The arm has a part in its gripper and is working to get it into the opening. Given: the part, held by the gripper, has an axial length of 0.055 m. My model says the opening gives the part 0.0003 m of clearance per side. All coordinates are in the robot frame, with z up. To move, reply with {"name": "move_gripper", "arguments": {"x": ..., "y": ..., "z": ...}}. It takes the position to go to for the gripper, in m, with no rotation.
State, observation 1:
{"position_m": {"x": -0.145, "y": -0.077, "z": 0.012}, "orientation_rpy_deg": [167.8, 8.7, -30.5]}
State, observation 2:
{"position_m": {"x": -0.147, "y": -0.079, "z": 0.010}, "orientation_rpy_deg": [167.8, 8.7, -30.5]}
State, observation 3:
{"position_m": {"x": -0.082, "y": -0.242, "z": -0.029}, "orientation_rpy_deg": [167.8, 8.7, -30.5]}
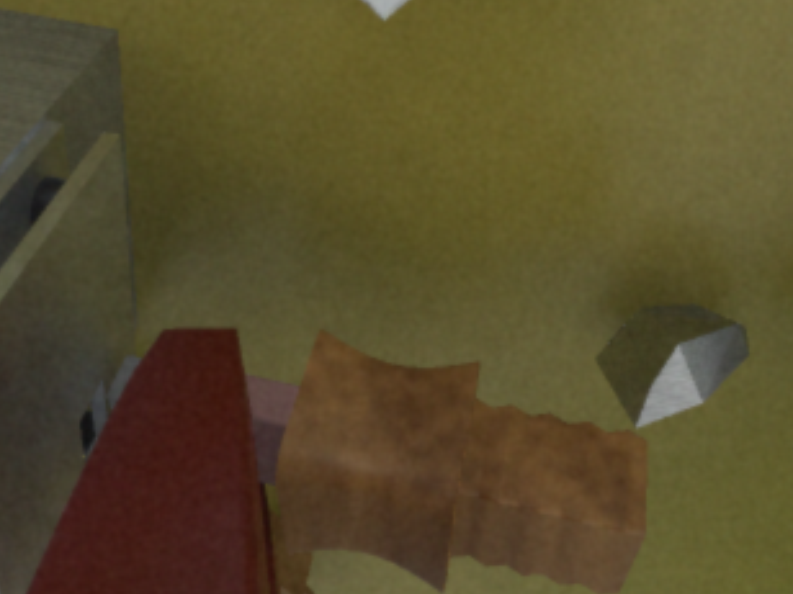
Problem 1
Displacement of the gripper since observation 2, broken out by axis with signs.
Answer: {"x": 0.065, "y": -0.163, "z": -0.039}
